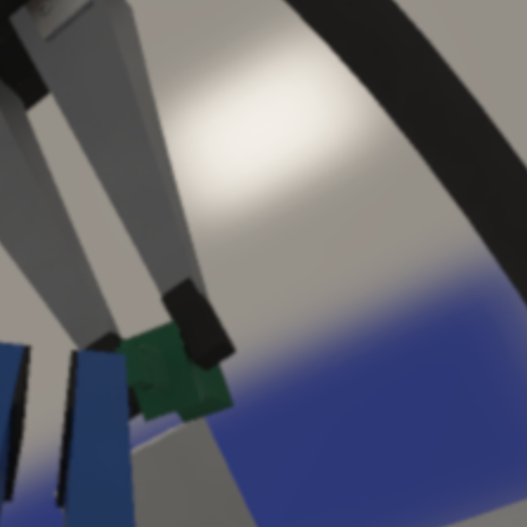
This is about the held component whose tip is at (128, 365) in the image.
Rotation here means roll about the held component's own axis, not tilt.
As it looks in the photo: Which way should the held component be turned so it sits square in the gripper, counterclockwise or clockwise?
Counterclockwise
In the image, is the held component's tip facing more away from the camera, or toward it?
Toward
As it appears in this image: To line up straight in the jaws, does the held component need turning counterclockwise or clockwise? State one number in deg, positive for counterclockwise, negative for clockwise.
12.5
